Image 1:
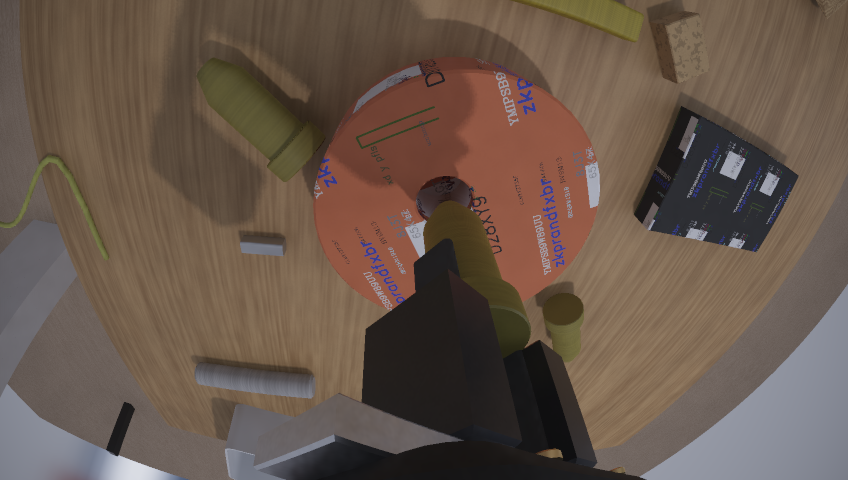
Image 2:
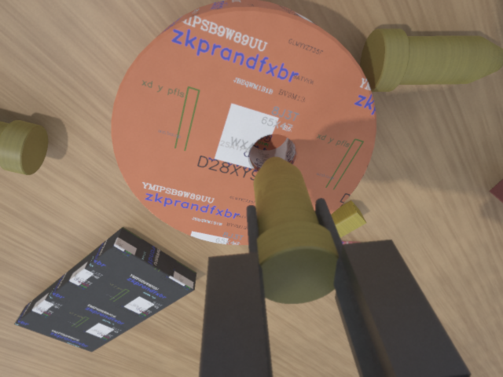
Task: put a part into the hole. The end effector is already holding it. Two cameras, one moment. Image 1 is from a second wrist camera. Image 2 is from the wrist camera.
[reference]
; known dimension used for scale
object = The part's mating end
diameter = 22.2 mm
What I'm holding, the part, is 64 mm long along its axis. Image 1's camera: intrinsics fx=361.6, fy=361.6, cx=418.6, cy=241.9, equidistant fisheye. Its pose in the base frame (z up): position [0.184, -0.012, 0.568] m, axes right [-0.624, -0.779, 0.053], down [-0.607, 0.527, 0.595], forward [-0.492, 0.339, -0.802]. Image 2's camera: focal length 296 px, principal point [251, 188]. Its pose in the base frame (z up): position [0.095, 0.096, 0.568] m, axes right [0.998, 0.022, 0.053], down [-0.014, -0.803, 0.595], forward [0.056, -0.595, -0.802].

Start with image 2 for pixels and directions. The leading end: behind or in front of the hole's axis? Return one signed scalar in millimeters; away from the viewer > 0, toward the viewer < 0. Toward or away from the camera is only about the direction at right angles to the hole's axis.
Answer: +0.6
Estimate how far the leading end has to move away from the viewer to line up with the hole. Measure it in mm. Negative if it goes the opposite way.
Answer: -0.6
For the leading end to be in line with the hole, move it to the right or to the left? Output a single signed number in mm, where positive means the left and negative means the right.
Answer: -0.3
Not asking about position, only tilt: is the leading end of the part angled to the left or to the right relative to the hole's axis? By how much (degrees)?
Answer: 0°
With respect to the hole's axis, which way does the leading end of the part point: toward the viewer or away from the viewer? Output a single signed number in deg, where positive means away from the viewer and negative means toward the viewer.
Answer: 0
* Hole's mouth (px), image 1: [444, 202]
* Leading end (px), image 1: [448, 213]
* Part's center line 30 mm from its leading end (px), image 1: [460, 261]
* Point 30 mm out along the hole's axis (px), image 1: [454, 246]
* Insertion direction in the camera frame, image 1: [-0.05, -0.60, 0.80]
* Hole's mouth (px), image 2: [273, 156]
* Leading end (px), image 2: [274, 166]
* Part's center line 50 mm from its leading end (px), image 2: [291, 245]
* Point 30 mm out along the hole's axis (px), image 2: [281, 192]
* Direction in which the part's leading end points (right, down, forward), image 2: [-0.05, -0.60, 0.80]
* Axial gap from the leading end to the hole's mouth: 8.6 mm
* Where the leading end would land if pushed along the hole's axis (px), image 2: [272, 157]
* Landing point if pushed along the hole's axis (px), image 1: [446, 202]
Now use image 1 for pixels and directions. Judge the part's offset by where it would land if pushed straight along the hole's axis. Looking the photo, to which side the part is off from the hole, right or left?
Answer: Right
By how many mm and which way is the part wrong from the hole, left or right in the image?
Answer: 0.7 mm right
